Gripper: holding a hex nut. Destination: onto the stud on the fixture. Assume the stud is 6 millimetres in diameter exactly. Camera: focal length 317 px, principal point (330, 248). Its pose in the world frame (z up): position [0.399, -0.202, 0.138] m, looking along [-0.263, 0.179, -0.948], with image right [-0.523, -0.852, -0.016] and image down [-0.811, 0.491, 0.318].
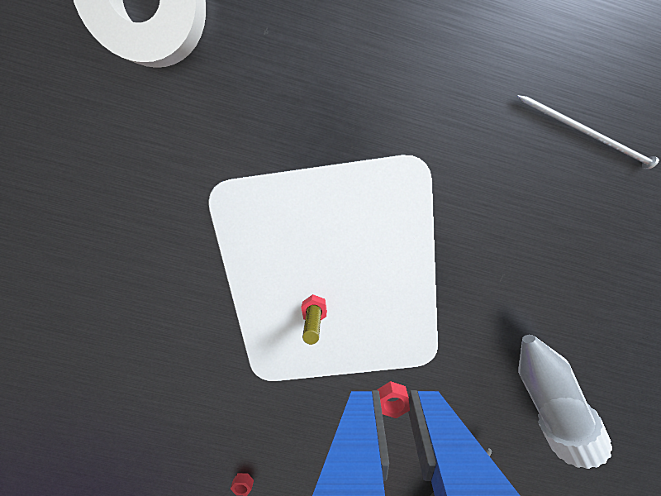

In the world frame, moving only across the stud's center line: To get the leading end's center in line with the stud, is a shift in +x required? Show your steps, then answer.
Move right ≈ -26.8 mm, along [-0.46, -0.89, 0.00]
Move away from the camera ≈ -19.0 mm, along [-0.89, 0.46, 0.00]
x: -26.8 × -0.46 + -19.0 × -0.89 = 29.2 mm
Final answer: yes

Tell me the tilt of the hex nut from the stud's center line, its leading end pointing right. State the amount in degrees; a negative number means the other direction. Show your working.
Leading end at (392, 393)
10 mm back along its center line: (396, 417)
If it were straight, that would be at (397, 417)
The difference has a component of 0.4 px left
At about 3.22 px/mm, that's 0.4 / 3.22 = 0.1 mm
Its tail end leans asin(0.1 / 10) = 1° that way, so its leading end points right
Final answer: 1

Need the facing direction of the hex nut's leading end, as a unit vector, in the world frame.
[-0.01, -0.01, -1.00]

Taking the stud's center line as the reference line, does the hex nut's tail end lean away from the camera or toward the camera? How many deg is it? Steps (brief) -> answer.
If it were straight, the hex nut would be seen about 44° from end-on
It's seen about 44° from end-on
Its tail end leans 44 - 44 = 0°
Final answer: 0°

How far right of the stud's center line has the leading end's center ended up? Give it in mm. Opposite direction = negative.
26.8

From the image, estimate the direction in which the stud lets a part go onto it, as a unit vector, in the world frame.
[0.00, 0.00, -1.00]

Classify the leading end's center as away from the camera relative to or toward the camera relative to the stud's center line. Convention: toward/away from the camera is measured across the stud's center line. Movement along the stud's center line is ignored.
away

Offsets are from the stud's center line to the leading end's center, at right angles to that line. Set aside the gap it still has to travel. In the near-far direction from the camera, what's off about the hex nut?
It's too far from the camera.
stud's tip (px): (310, 337)
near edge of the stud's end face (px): (309, 330)
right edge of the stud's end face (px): (318, 337)
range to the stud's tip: 11.5 cm
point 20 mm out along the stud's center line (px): (305, 378)
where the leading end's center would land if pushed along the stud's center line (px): (388, 378)
